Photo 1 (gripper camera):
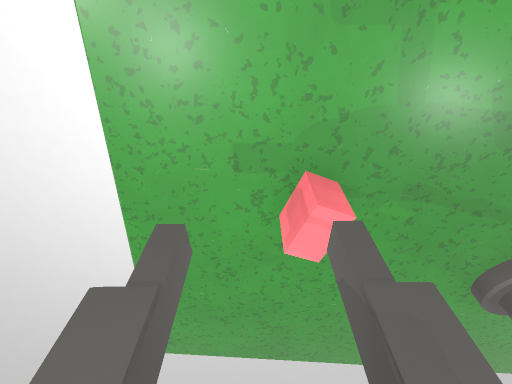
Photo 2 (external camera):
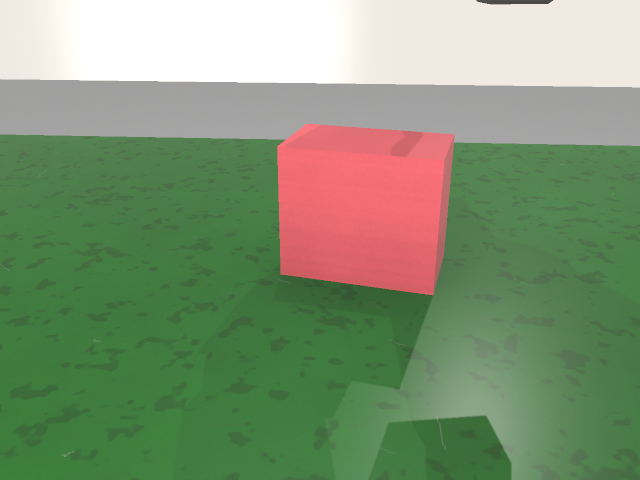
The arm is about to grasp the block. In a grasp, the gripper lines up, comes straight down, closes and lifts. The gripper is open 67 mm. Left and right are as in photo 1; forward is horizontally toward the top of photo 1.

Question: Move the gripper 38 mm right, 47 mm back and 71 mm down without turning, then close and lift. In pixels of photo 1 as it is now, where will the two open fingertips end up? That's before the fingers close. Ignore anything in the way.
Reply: (262, 214) and (342, 213)

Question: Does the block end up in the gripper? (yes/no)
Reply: yes
